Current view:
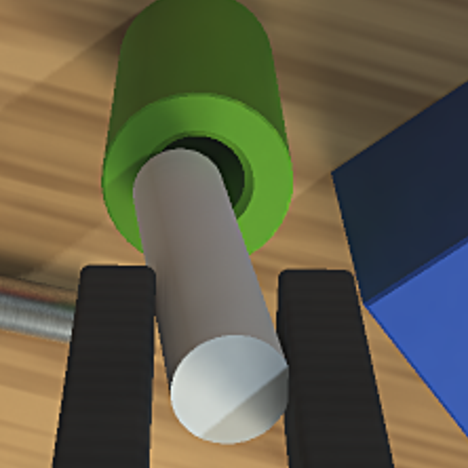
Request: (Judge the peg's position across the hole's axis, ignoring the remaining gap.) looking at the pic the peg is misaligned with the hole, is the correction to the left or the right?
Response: to the right
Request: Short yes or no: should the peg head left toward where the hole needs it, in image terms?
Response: No
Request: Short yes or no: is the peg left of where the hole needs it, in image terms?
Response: Yes
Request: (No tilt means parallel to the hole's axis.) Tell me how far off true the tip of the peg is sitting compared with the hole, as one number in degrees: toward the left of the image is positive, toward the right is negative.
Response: 6.6°
